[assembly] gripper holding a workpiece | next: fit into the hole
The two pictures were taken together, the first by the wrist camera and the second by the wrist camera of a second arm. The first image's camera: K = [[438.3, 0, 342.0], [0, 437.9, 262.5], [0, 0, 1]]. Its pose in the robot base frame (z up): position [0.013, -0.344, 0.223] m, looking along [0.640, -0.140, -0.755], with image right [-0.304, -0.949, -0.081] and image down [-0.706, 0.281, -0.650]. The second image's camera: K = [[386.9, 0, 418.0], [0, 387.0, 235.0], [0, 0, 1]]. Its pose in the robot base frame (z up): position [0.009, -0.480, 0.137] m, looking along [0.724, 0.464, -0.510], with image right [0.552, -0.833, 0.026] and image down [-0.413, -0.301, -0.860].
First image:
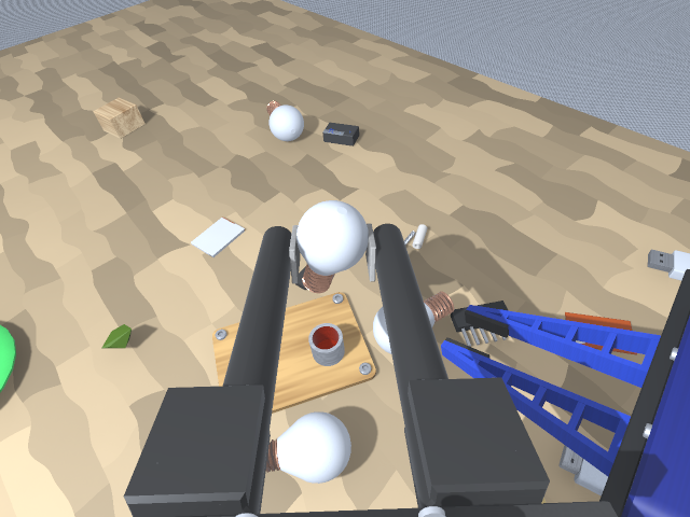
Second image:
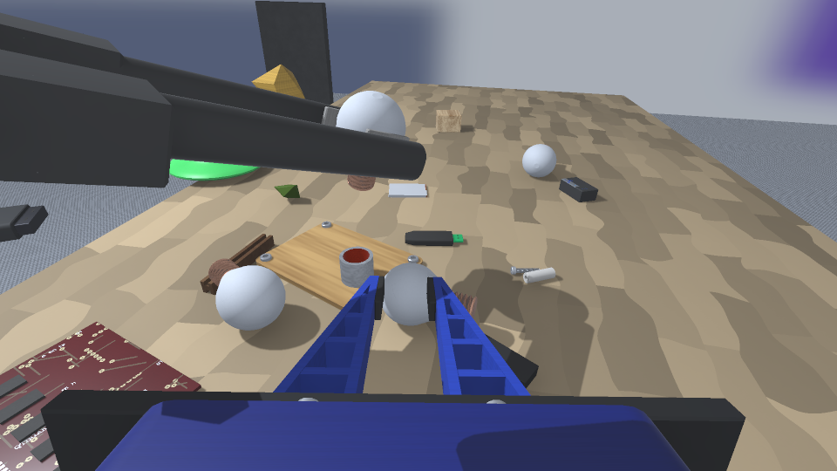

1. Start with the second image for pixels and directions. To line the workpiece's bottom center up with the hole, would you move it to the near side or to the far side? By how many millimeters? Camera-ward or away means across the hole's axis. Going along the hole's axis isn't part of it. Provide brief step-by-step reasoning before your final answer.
The second image: bottom at (360, 182), hole at (356, 255)
The first image: bottom at (316, 282), hole at (325, 337)
Let g be the gap along the axis, d the offset away from the second image's camera, and s the offset to the right in the second image
s ≈ 4.6 mm
In the second image it looks 36.2 mm out along the axis: 0.83 g + 0.55 d - 0.01 s = 36.2
In the first image it looks 1.0 mm across the axis (right is positive): -0.75 d + 0.66 s = 1.0
Solving: g = 41.9 mm, d = 2.7 mm
=> 2.7 mm to the near side
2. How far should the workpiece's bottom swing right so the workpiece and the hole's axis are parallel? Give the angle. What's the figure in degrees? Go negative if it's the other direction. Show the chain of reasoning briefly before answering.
Bottom at (360, 182)
30 mm back along its center line: (370, 131)
If it were straight, that would be at (357, 122)
The difference has a component of 12.3 px right
At about 2.22 px/mm, that's 12.3 / 2.22 = 5.5 mm
Its upper end leans asin(5.5 / 30) = 11° that way, so its bottom points left
=> +11
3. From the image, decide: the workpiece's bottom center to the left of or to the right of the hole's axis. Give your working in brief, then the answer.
Bottom at (360, 182), hole at (356, 255)
Gap along the axis ≈ 41.6 mm
Pushed straight in, it lands at (364, 252)
Its miss has a component of 8.4 px right
Scale that way ≈ 1.83 px/mm
Offset = 8.4 / 1.83 = 4.6 mm
=> Right
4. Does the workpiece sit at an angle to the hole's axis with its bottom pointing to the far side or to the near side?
Far side
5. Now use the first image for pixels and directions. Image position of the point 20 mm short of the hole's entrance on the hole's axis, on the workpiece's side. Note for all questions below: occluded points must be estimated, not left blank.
(321, 317)
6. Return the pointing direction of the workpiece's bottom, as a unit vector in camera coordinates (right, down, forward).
[-0.26, 0.64, 0.72]
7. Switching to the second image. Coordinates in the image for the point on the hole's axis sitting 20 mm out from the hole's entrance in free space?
(354, 223)
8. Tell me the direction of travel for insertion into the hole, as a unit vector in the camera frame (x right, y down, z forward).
[-0.03, 0.86, 0.51]
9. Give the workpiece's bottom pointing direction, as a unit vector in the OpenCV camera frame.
[-0.25, 0.67, 0.69]
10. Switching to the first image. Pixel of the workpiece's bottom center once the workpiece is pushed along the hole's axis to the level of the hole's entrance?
(325, 329)
